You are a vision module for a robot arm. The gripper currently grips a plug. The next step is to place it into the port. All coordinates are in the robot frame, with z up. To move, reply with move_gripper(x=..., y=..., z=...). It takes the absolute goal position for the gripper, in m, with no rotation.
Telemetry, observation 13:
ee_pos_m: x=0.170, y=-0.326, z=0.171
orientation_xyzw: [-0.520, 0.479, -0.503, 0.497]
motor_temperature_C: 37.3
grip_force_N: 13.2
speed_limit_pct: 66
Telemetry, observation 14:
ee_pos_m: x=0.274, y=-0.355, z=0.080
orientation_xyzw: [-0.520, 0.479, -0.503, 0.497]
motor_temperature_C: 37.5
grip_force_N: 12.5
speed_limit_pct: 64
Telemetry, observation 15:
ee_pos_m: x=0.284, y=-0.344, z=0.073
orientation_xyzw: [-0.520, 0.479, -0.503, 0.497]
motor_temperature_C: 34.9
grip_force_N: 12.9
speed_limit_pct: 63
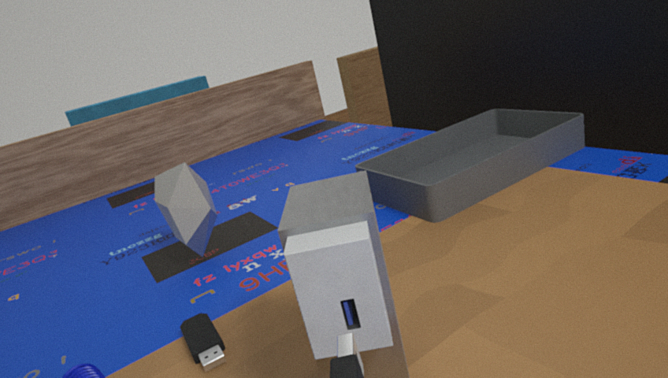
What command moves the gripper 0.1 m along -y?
move_gripper(x=0.284, y=-0.444, z=0.073)
